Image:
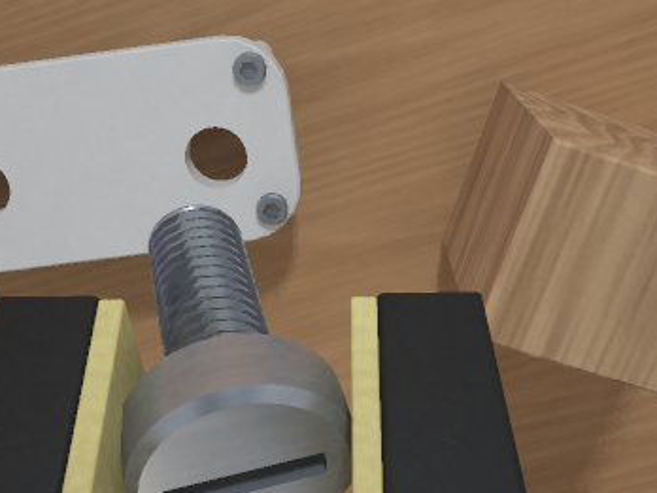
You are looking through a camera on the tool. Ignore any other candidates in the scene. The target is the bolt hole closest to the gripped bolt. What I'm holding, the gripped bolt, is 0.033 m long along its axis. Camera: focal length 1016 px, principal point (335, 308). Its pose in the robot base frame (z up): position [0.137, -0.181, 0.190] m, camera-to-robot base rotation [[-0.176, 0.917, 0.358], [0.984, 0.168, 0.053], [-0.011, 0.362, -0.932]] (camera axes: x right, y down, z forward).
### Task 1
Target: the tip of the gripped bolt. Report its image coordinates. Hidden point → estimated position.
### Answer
(194, 242)
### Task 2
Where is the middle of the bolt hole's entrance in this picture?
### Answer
(216, 157)
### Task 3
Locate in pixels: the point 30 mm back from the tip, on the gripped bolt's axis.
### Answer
(240, 452)
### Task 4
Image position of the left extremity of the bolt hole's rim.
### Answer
(185, 157)
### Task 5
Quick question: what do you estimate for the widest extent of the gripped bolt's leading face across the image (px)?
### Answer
93 px
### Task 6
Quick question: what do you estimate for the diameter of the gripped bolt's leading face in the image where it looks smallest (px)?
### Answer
75 px
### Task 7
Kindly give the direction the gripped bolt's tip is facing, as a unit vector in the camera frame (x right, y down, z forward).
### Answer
[-0.23, -0.62, 0.75]
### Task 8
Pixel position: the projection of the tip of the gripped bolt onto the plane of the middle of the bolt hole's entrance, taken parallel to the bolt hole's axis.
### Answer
(253, 115)
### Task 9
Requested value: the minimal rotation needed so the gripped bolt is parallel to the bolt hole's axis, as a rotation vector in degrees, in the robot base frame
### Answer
[17, -15, 0]
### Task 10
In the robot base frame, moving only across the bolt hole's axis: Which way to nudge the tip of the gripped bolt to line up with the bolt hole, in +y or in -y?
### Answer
-y
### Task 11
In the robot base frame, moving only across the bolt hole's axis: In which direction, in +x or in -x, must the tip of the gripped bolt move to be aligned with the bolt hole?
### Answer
+x
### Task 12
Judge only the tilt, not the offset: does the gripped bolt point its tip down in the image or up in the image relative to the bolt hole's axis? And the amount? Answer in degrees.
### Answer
Up, 18 deg
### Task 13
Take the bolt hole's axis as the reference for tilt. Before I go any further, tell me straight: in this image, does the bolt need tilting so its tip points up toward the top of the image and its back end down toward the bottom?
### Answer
No
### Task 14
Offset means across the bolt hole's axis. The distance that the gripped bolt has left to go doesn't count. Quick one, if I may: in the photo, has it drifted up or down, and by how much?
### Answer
Up, 7.2 mm
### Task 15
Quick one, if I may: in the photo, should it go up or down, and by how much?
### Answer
Down, 7.2 mm
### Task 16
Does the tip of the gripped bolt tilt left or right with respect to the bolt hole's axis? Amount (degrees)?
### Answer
Left, 14 deg
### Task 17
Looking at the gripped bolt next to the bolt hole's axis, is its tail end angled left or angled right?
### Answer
Right
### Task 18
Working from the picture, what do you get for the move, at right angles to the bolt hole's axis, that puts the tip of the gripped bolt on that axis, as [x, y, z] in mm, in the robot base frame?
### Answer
[8.3, -5.3, 0.0]
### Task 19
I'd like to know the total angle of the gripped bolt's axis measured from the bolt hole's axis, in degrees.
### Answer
23 deg
